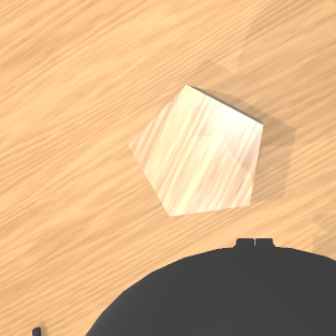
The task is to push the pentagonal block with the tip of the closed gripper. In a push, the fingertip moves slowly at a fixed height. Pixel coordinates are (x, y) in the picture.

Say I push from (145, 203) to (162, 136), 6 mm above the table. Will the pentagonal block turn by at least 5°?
Yes
